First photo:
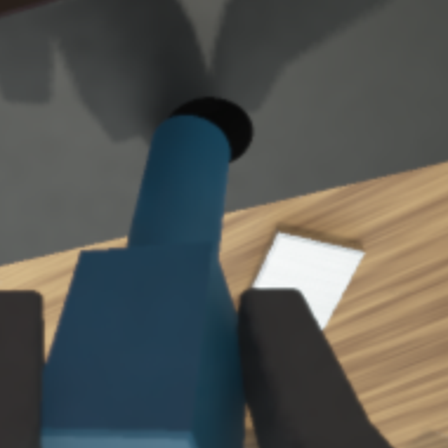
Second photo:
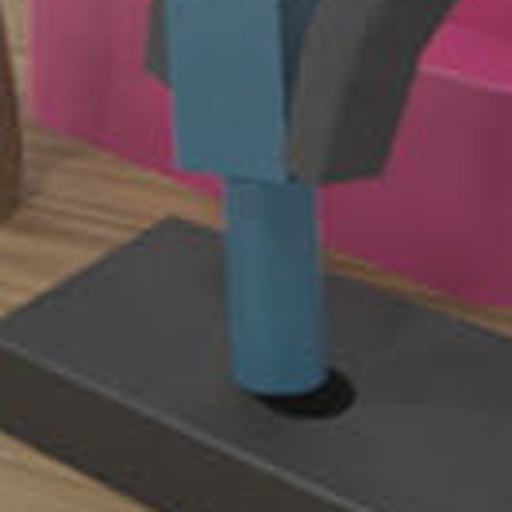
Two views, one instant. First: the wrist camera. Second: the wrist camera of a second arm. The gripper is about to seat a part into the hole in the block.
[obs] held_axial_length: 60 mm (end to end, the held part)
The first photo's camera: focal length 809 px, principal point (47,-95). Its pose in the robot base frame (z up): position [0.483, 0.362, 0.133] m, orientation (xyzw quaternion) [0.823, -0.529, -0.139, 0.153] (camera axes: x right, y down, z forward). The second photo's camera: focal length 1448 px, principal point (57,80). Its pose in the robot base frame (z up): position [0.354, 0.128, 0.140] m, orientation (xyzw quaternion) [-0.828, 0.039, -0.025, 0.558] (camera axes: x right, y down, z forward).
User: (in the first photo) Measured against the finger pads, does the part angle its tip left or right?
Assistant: Right
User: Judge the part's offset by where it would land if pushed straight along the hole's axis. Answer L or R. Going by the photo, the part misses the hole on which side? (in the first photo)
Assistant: L
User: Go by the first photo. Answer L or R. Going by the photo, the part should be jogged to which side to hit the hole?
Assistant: R
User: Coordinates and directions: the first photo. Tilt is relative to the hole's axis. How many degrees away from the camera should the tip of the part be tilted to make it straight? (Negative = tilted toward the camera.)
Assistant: -4°
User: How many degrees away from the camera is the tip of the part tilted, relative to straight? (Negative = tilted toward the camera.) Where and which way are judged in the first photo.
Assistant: 4°
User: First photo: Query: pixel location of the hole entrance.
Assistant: (208,133)
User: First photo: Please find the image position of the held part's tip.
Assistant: (190,148)
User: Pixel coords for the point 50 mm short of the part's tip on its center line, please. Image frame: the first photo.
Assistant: (144,413)
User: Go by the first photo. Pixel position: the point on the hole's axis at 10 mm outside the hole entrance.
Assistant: (215,173)
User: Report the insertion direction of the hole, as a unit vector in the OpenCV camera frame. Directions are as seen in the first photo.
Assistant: [0.07, -0.40, 0.91]
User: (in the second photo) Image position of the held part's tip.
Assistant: (279,374)
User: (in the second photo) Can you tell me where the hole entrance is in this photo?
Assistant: (304,389)
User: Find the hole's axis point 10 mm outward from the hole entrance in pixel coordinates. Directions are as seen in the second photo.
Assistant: (308,331)
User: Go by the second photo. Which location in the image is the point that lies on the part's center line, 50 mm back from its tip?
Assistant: (261,43)
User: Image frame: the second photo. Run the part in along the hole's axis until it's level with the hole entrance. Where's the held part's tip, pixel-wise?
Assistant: (279,383)
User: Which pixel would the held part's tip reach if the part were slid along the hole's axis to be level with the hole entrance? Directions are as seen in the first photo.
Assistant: (189,142)
